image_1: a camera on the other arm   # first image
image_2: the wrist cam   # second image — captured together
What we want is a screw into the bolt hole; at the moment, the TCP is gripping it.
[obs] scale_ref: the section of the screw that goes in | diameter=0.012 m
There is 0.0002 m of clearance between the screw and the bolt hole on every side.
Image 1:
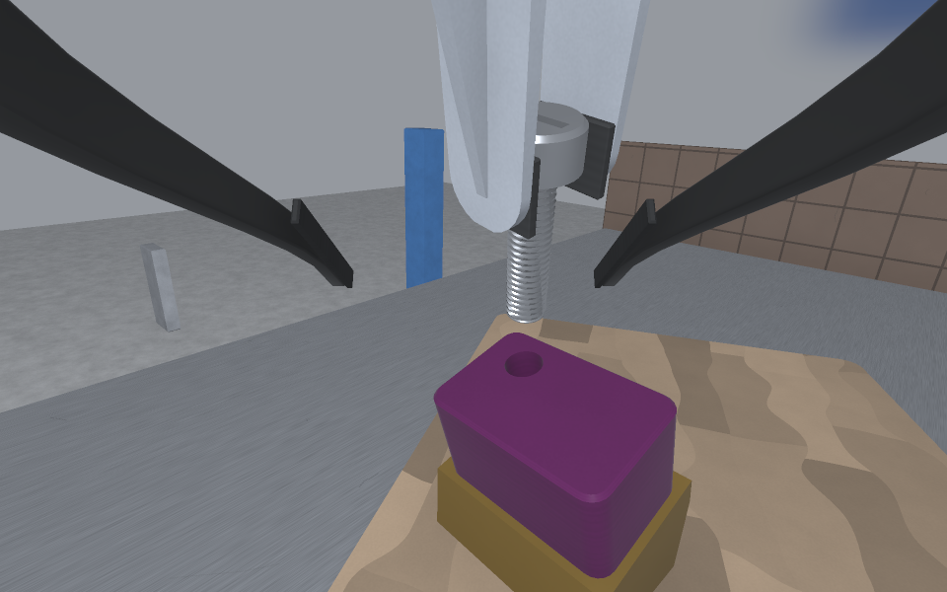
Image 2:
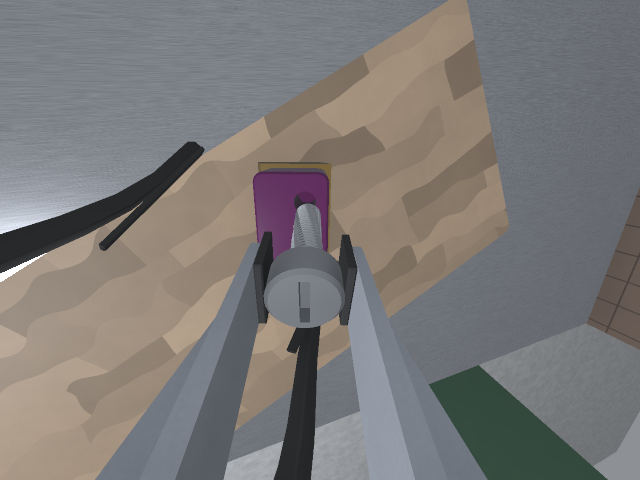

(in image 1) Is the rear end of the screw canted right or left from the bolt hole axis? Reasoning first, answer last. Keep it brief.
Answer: Leading end at (525, 310)
50 mm back along its center line: (535, 148)
If it were straight, that would be at (499, 141)
The difference has a component of 33.2 px right
At about 4.29 px/mm, that's 33.2 / 4.29 = 7.7 mm
Its rear end leans asin(7.7 / 50) = 9° that way, so its leading end points left
=> Right
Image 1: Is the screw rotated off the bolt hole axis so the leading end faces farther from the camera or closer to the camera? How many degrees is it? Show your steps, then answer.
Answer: If it were straight, the screw would be seen about 55° from end-on
It's seen about 48° from end-on
Its rear end leans 55 - 48 = 7° closer to the camera, so its leading end points farther from the camera
=> 7 degrees farther
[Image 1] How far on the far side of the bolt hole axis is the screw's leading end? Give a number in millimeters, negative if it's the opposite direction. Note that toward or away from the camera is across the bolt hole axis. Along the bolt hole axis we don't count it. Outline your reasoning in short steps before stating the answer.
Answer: Leading end at (525, 310), bolt hole at (523, 363)
Gap along the axis ≈ 19.8 mm
Pushed straight in, it lands at (532, 361)
Its miss has a component of 0.6 px farther from the camera
Scale that way ≈ 2.07 px/mm
Offset = 0.6 / 2.07 = 0.3 mm
=> 0.3
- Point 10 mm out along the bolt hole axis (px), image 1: (519, 339)
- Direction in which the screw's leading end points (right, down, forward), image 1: [0.02, 0.76, 0.65]
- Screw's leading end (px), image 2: (307, 214)
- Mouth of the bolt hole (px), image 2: (305, 202)
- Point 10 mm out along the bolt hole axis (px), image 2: (304, 206)
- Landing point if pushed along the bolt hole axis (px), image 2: (309, 206)
